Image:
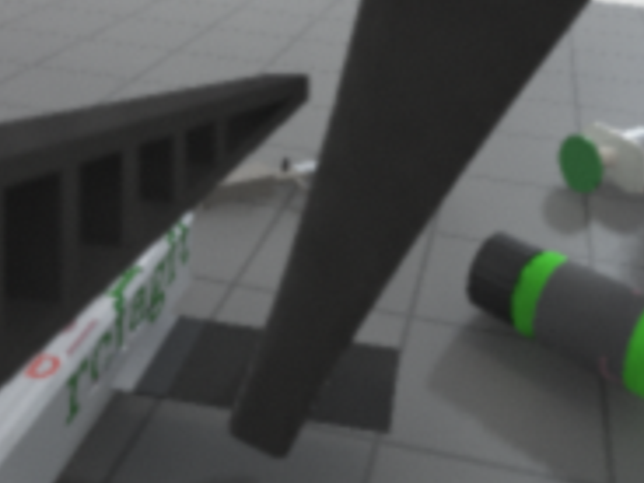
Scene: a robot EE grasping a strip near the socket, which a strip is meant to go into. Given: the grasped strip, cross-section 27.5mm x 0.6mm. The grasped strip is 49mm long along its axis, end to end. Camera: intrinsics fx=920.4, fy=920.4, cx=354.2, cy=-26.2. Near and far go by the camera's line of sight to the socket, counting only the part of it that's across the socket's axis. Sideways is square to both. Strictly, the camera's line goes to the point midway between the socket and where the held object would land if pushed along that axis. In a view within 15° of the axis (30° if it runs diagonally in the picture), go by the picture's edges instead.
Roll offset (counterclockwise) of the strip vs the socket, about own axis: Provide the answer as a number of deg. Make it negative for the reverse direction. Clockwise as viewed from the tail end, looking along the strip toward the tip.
-5

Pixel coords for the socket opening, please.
[124, 344]

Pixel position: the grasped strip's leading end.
[136, 348]

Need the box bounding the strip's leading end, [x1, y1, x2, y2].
[110, 313, 159, 388]

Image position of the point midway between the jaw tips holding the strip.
[281, 378]

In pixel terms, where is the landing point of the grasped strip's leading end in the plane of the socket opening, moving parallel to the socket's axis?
[127, 346]
